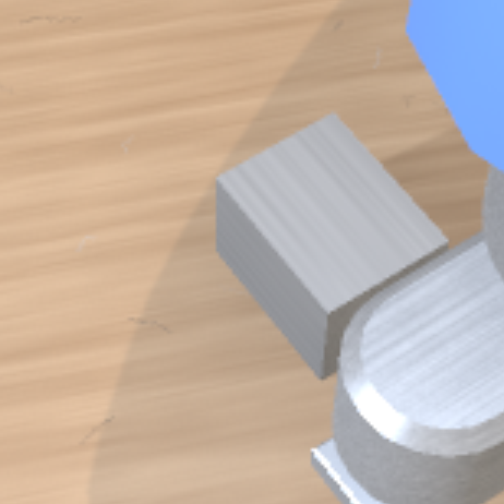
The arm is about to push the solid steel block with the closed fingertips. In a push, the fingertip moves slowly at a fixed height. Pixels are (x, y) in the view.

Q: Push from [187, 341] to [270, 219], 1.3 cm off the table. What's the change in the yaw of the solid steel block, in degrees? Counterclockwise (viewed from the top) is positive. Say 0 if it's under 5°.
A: -40
